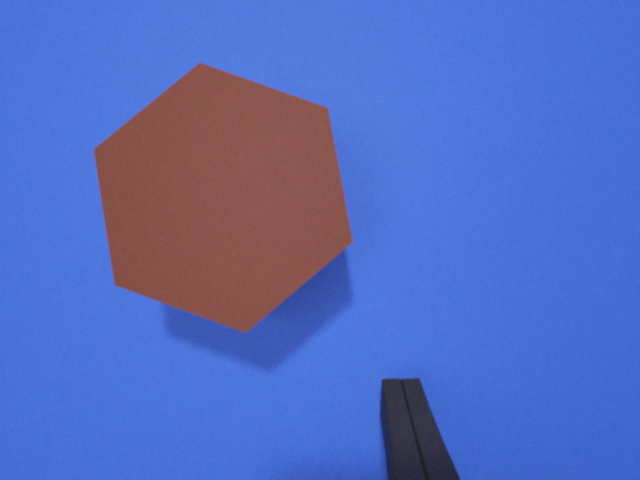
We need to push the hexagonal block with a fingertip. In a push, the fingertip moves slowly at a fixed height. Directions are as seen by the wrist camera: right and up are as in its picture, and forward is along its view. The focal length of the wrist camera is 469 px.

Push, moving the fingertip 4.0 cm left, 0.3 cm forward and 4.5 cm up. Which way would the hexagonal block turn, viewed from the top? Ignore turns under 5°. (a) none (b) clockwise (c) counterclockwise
a

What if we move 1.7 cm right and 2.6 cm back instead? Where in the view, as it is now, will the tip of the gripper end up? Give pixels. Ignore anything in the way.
[492, 432]

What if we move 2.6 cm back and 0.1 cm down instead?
[417, 438]

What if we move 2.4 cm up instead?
[399, 312]
